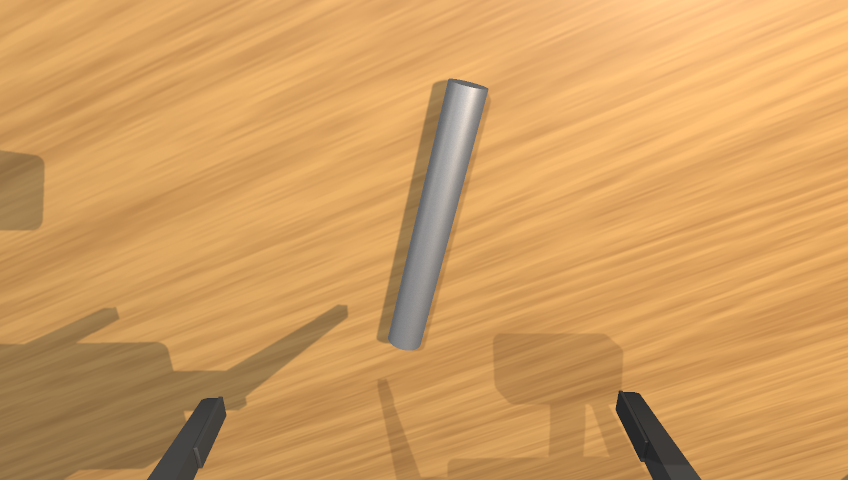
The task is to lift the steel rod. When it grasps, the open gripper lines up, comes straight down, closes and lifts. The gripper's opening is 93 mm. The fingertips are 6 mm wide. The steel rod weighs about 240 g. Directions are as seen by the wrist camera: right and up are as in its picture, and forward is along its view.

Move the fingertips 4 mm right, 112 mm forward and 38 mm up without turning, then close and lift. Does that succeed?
No.
